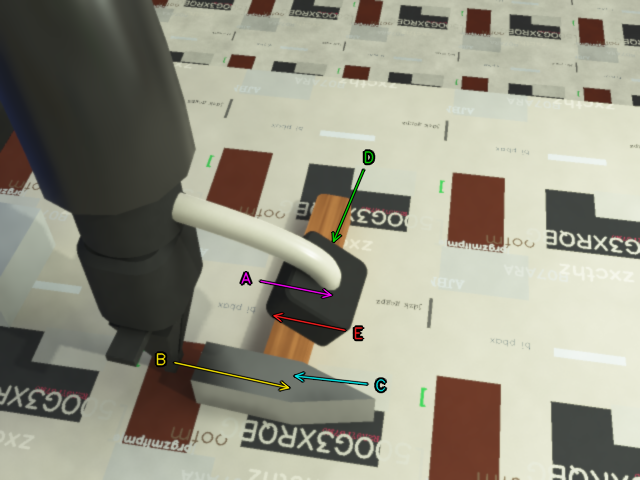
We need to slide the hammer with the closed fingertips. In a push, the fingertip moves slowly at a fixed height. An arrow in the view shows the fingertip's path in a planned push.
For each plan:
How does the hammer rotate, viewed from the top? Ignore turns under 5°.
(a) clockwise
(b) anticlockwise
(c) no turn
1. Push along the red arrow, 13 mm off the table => b
